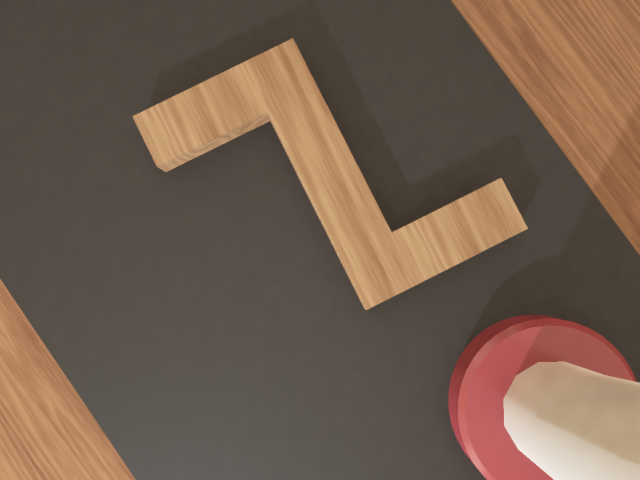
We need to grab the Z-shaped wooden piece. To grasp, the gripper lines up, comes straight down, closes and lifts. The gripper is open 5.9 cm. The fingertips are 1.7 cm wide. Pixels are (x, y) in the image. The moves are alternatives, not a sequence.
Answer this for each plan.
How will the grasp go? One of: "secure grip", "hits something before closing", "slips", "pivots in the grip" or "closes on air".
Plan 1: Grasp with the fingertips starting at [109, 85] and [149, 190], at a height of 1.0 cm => slips
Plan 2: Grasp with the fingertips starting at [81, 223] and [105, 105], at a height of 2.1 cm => closes on air
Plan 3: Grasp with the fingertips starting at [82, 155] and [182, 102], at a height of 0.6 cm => hits something before closing
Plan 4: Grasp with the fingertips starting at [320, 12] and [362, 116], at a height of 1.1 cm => closes on air
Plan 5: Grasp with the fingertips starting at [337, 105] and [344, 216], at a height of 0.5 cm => hits something before closing
